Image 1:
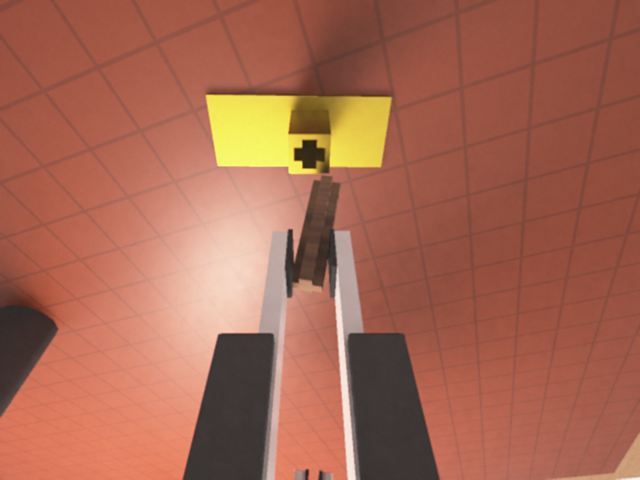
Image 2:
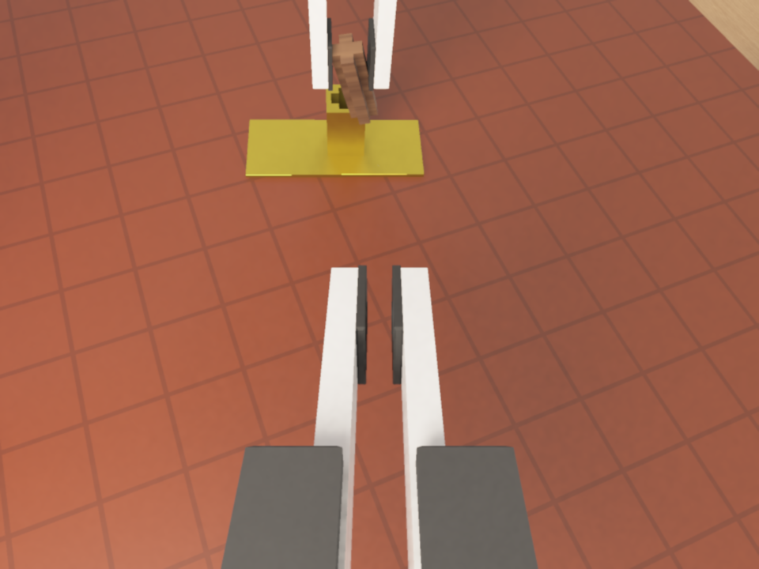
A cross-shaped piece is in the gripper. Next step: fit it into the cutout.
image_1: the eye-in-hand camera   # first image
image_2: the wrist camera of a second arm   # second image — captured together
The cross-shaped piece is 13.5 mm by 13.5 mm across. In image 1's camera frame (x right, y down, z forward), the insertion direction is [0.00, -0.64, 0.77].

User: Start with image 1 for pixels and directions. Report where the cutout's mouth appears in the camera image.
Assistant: (309, 154)

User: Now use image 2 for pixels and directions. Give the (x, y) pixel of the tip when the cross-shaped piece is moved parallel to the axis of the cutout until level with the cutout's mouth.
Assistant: (363, 118)

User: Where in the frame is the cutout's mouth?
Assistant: (345, 98)

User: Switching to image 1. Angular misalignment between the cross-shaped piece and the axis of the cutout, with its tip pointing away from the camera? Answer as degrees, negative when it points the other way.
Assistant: -18

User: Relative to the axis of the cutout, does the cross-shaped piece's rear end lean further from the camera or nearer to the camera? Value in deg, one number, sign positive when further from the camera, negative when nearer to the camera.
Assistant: 18

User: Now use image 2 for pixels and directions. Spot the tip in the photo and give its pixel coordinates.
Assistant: (364, 111)

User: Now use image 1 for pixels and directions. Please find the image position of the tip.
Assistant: (326, 185)

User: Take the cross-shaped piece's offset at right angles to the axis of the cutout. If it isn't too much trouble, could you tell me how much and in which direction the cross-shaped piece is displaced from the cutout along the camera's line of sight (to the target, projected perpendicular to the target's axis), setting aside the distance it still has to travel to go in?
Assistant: 14.5 mm away from the camera

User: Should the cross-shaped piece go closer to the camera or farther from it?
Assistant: Closer

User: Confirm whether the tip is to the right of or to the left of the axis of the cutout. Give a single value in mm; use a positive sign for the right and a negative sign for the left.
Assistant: 8.1

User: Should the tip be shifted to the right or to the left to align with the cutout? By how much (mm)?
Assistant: 8.1 mm left

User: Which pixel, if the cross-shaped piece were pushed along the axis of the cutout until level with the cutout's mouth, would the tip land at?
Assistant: (326, 180)

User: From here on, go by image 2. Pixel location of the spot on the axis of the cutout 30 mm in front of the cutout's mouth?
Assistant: (346, 50)

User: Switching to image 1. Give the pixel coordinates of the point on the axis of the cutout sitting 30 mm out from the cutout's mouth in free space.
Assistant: (309, 186)

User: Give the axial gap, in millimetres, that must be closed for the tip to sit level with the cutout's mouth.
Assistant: 4.6 mm

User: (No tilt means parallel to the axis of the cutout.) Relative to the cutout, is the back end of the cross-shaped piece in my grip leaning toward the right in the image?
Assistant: No
